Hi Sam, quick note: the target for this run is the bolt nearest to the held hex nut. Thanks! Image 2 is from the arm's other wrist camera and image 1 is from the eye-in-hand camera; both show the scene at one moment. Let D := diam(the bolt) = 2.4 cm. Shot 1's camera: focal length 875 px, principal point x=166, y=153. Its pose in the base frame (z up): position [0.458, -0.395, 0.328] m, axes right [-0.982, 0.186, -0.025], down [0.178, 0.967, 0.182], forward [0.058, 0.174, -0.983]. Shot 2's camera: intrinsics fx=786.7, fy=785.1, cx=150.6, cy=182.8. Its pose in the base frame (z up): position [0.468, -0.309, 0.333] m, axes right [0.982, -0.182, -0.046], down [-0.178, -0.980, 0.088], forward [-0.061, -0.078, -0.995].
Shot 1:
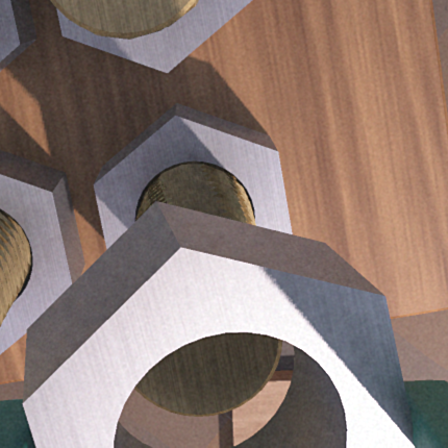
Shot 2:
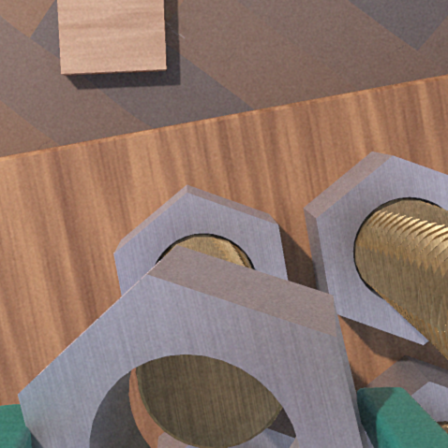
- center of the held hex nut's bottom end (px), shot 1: x=198, y=364
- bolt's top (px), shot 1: x=198, y=340
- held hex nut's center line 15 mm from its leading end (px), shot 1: x=222, y=420
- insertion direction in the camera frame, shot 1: [0.02, -0.18, 0.98]
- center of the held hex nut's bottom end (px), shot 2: x=214, y=396
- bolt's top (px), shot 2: x=212, y=377
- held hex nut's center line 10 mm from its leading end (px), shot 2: x=204, y=423
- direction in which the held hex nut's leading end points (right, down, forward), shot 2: [0.21, -0.09, 0.97]
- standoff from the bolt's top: 7.9 mm
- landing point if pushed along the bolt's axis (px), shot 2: x=212, y=377
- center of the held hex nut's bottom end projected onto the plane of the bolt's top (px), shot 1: x=198, y=340
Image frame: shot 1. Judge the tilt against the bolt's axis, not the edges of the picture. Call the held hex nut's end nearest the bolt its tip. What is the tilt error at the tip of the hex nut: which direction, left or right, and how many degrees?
Left, 9°
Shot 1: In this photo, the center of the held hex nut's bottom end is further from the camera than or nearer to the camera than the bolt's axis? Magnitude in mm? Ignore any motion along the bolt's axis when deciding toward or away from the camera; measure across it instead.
0.0 mm
